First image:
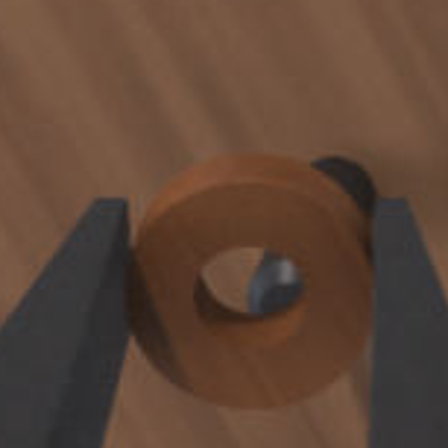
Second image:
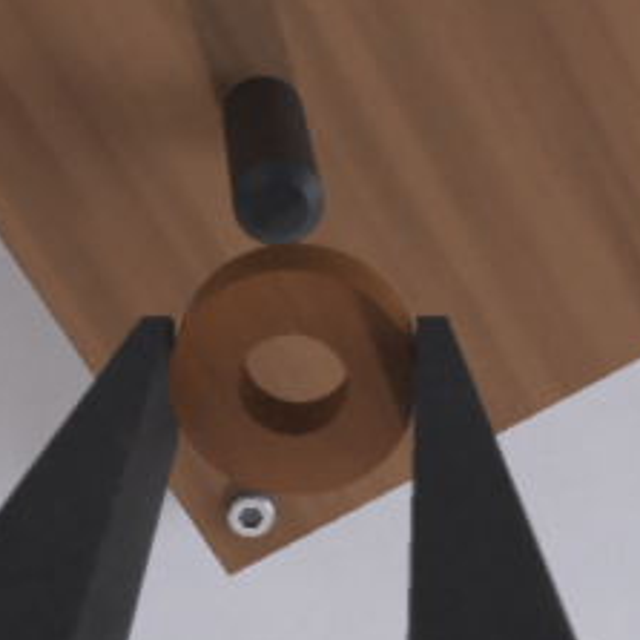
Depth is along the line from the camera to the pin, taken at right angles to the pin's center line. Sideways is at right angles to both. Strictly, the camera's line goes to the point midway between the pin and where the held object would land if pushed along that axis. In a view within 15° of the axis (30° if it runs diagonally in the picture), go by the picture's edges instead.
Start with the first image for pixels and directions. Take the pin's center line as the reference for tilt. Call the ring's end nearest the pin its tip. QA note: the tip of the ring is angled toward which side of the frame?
Left

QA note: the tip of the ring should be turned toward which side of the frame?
Right

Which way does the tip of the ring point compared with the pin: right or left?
Left

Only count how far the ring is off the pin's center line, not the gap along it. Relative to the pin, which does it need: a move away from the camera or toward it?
away

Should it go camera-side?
No.

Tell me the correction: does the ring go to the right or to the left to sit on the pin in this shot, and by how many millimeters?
To the right, 4 millimeters

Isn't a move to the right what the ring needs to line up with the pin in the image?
Yes
